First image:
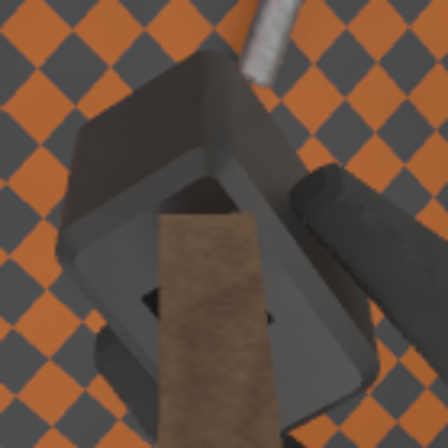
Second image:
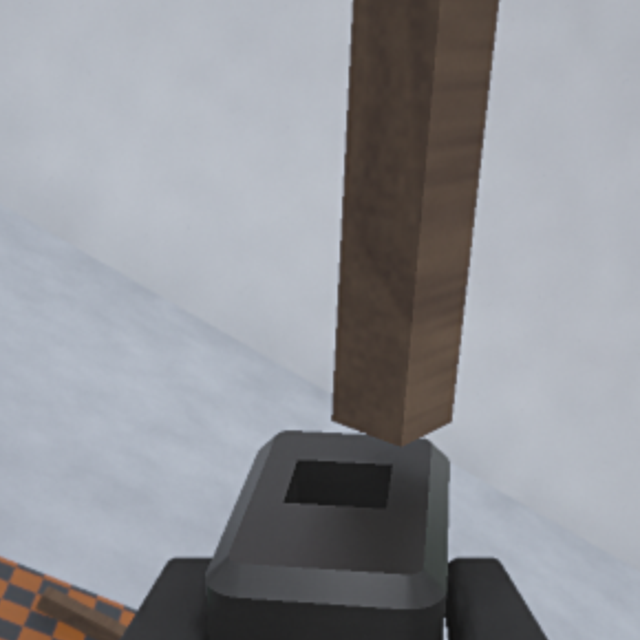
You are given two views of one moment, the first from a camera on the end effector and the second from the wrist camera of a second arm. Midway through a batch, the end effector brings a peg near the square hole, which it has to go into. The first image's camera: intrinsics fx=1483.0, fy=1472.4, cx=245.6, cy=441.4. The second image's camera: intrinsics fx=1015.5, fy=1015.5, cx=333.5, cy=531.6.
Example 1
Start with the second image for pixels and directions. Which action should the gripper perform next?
Tilt the peg's back end 2 deg to the left, pivoting on its leading end. Twist it 33 deg anticlockwise, as seen from its back end. Move the peg 5.2 mm to the left and 6.7 mm nearer to the camera. Then guide it straight in.

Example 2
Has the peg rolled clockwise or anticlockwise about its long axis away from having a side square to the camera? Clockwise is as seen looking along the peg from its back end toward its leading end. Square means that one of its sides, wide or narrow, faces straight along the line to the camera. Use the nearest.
clockwise
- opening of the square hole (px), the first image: (208, 309)
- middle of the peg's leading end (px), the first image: (207, 256)
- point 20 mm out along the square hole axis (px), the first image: (207, 416)
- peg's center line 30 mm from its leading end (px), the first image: (216, 421)
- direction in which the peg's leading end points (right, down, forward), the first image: [-0.05, -0.56, 0.83]
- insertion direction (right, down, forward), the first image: [-0.02, -0.58, 0.82]
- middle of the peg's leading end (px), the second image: (391, 421)
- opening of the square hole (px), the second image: (339, 483)
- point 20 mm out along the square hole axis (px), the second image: (343, 290)
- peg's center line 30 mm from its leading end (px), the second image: (416, 120)
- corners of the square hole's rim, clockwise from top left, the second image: (297, 459), (392, 465), (386, 509), (283, 502)
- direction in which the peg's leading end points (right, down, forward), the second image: [-0.05, 0.87, 0.48]
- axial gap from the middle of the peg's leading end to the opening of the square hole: 4.1 mm
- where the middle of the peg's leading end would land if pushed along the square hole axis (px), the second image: (390, 457)
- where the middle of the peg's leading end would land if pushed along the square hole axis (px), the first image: (208, 237)

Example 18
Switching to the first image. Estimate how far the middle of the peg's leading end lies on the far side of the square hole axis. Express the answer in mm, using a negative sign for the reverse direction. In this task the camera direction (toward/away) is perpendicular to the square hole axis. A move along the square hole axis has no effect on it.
-8.5

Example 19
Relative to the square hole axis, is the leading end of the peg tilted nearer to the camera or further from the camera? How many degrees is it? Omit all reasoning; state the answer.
further, 1 deg
